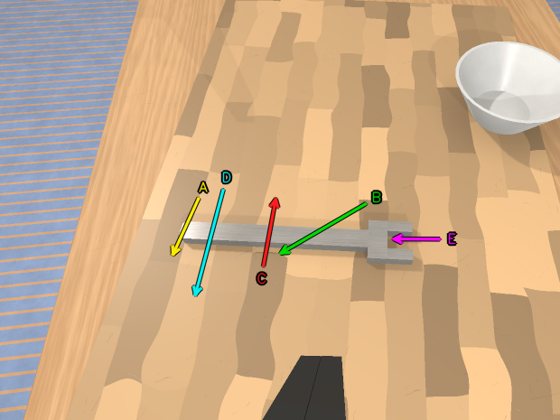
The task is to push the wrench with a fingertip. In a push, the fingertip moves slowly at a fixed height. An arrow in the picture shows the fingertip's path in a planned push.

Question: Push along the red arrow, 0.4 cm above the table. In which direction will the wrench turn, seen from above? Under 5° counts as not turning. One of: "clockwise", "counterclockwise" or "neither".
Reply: clockwise
